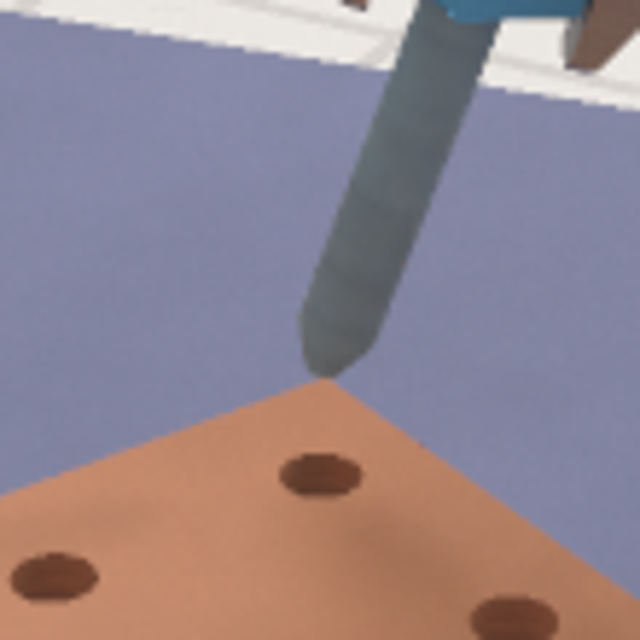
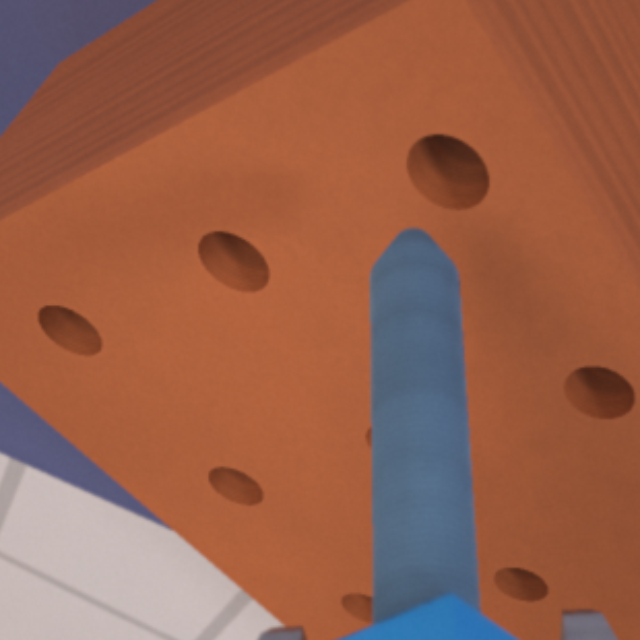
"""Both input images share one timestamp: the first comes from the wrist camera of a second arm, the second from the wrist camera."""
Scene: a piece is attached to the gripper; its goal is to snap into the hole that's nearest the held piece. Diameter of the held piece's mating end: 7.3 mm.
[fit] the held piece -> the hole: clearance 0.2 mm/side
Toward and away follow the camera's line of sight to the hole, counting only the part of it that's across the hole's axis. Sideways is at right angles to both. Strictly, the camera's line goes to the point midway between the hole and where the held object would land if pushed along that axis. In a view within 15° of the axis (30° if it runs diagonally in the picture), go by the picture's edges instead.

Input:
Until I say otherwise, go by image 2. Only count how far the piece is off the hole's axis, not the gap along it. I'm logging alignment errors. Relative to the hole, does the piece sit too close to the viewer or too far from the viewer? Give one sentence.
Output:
It sits too close to the viewer.

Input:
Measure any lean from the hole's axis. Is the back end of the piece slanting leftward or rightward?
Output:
It slants rightward.
